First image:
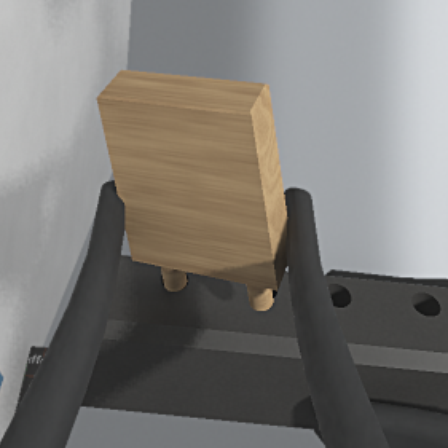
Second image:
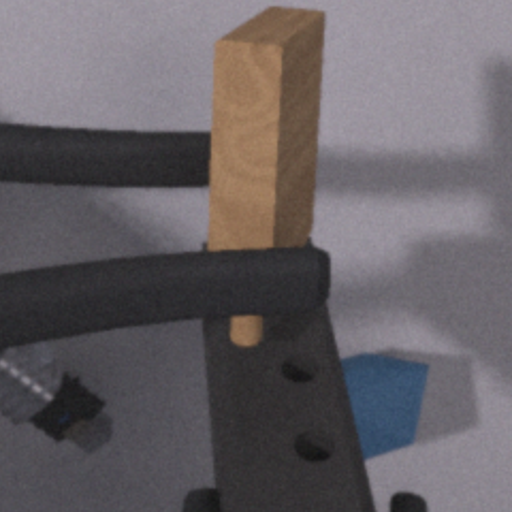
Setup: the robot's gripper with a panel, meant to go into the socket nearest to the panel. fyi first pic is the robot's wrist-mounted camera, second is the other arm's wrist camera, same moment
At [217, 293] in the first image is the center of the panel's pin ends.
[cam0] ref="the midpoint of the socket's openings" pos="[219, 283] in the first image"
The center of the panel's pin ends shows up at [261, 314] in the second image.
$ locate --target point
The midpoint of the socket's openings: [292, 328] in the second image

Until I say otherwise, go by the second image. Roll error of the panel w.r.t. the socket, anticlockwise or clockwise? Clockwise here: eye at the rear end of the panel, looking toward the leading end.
clockwise

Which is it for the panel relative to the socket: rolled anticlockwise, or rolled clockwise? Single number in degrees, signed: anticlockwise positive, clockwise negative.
-21

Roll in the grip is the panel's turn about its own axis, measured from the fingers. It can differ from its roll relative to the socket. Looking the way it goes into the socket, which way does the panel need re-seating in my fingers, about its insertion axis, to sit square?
Counterclockwise

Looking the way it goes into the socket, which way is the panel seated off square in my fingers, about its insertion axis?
Clockwise

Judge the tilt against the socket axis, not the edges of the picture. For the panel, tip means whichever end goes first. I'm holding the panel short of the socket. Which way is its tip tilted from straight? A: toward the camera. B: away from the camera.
A

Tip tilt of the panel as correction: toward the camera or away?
As correction, the tip should be tilted 14° away from the camera.

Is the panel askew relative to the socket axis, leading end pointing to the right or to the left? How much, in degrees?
1° left
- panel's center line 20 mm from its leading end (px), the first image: [202, 209]
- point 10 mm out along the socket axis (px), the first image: [224, 245]
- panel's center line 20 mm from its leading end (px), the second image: [267, 193]
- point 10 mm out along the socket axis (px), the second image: [294, 278]
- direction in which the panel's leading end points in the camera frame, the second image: [-0.06, 0.96, 0.26]
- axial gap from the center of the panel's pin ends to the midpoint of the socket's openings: 2.7 mm
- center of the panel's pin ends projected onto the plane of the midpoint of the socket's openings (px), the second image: [260, 328]
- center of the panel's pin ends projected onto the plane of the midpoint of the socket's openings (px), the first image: [216, 304]
